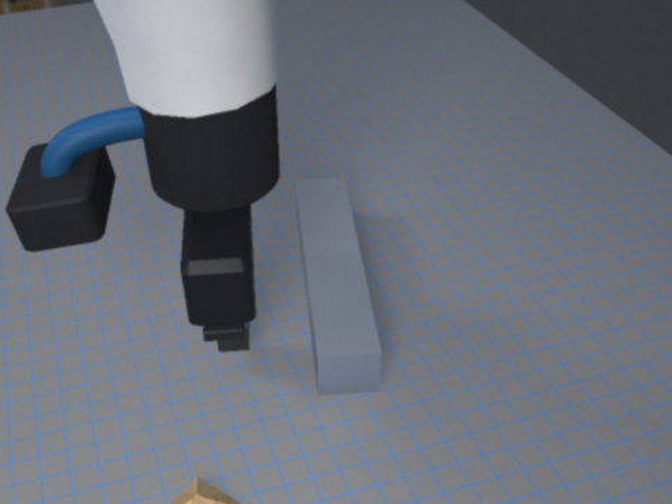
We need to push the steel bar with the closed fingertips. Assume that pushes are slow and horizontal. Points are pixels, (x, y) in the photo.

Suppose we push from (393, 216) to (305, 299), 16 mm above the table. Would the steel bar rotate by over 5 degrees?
No.
